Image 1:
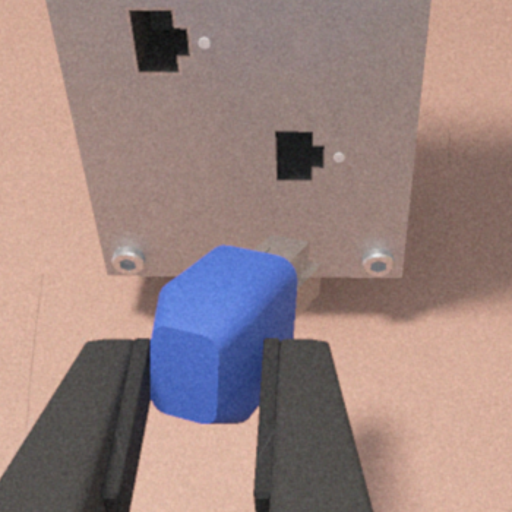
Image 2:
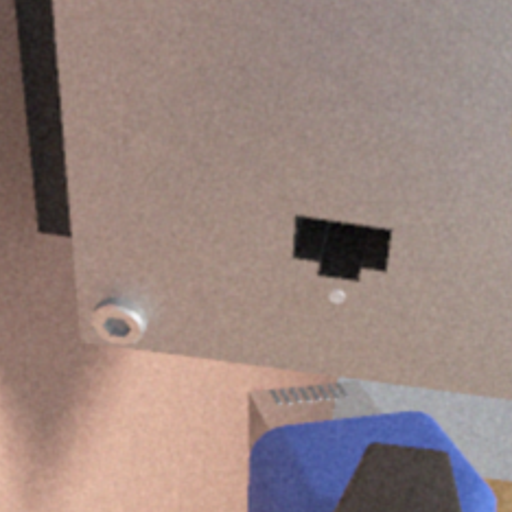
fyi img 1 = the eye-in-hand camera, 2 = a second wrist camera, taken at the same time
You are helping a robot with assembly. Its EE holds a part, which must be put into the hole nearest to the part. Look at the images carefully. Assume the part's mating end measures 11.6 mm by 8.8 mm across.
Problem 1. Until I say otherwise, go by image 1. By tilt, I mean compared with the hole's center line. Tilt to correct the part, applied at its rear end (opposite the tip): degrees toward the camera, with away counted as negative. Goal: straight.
-23°
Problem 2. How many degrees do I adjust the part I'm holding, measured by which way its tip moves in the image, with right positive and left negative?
-20°
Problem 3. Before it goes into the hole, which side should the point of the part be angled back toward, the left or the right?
It should be angled back toward the left.
